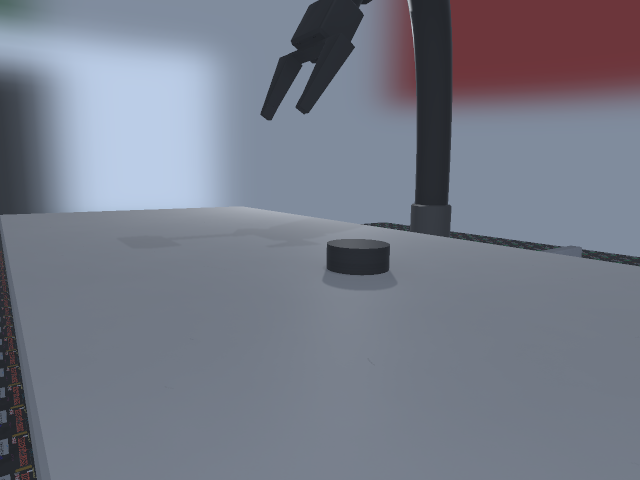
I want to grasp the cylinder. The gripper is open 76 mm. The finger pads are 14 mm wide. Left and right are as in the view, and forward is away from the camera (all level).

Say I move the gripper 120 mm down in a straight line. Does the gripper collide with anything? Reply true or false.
false
